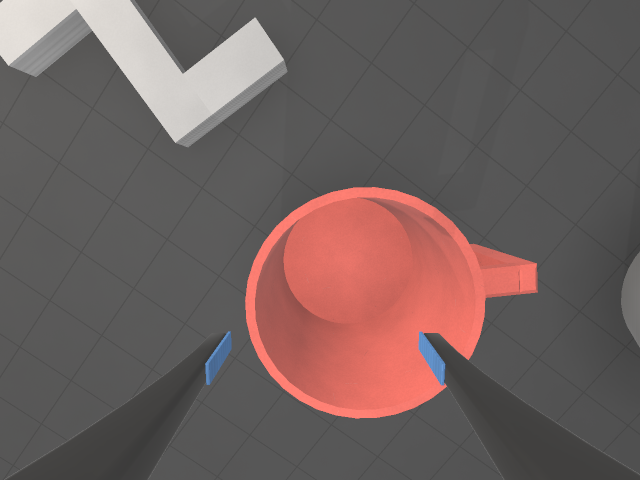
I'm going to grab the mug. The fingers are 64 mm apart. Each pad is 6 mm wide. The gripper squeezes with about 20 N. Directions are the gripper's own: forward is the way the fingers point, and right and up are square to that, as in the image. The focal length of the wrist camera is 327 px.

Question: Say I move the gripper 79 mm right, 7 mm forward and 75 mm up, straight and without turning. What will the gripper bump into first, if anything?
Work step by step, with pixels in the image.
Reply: Path of the gripper's tip: (324, 340) to (563, 115)
Height above the table: 98 mm to 92 mm
Nothing is in the way.
Answer: Nothing

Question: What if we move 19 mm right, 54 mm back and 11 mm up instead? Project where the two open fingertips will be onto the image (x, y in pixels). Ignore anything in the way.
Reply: (253, 412) and (623, 413)

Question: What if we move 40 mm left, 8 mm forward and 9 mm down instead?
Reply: (129, 353) and (301, 353)

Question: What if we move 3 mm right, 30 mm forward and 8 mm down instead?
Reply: (258, 328) and (405, 328)

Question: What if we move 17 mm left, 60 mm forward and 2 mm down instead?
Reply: (232, 293) and (353, 293)

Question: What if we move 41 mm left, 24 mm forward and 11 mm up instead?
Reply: (147, 289) and (301, 289)

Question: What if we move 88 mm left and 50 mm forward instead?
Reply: (84, 296) and (212, 296)
